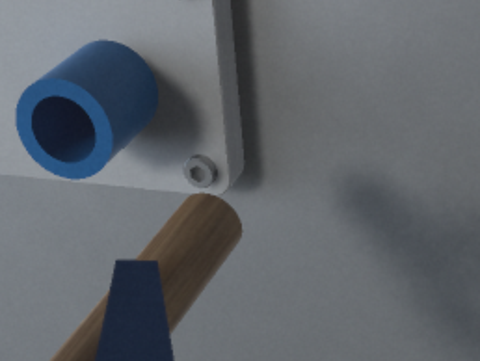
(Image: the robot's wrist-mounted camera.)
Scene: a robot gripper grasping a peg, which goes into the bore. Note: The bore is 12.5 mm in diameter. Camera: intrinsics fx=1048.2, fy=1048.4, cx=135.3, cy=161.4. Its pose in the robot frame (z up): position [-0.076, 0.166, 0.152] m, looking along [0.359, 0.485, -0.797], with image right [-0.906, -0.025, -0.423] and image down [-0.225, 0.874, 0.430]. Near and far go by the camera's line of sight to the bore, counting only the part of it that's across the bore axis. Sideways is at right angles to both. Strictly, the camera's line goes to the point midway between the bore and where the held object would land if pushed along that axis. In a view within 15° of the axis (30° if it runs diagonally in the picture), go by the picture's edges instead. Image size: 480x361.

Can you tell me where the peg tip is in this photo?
(211, 221)
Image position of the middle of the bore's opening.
(63, 129)
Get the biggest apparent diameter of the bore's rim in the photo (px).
73
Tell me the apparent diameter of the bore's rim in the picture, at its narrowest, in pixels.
57
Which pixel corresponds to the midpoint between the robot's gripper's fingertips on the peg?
(136, 332)
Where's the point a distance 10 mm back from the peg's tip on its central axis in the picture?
(182, 258)
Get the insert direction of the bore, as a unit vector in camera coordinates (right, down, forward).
[0.42, -0.43, 0.80]
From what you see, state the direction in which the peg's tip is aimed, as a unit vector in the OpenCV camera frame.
[0.48, -0.51, 0.71]
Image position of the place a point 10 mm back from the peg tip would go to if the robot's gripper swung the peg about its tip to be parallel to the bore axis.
(186, 253)
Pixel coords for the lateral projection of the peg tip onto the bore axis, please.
(42, 147)
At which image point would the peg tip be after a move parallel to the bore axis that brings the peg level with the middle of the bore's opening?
(227, 200)
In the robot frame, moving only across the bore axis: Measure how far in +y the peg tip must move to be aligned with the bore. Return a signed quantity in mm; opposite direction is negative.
-5.7
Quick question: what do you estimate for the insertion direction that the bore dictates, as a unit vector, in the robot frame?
[0.00, 0.00, -1.00]
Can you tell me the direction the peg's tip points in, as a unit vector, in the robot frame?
[-0.07, -0.11, -0.99]
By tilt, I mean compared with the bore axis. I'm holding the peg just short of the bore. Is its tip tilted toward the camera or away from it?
Toward the camera.
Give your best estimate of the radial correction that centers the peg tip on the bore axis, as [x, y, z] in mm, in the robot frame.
[30.3, -5.7, 0.0]
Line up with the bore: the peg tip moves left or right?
Left
